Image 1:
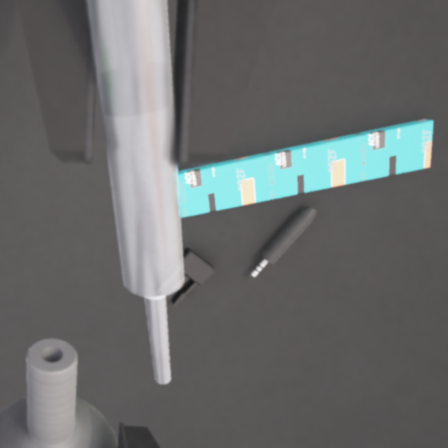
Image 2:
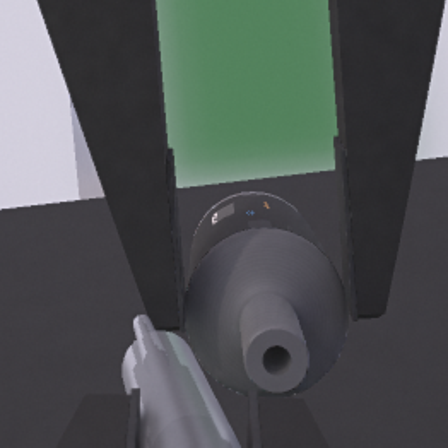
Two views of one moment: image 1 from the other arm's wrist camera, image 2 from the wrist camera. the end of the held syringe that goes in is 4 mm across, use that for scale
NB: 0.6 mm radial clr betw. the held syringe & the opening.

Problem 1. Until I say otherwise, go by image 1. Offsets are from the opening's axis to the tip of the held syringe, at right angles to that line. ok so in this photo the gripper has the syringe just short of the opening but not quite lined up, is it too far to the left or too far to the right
too far to the right
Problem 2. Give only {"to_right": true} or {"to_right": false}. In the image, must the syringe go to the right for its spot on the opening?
{"to_right": false}
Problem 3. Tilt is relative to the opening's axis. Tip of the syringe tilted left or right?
Right
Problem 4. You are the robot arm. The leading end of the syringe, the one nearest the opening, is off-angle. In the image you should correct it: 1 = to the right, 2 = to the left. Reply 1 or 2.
2
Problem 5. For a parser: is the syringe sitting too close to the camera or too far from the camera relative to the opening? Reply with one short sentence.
It is too close to the camera.
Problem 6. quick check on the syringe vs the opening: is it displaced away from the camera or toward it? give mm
toward the camera, 5.0 mm
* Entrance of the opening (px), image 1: (51, 354)
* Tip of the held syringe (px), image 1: (162, 378)
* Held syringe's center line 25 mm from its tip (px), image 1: (152, 275)
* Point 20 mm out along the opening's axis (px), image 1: (52, 279)
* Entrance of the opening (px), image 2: (276, 360)
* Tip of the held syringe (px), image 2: (142, 323)
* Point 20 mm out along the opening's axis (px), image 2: (286, 403)
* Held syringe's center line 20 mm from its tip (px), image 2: (155, 360)
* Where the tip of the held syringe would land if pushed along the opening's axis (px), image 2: (142, 320)
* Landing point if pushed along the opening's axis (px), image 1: (161, 385)
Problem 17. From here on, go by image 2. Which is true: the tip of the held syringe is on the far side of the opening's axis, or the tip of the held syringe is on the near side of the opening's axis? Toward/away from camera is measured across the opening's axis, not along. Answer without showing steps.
Near side
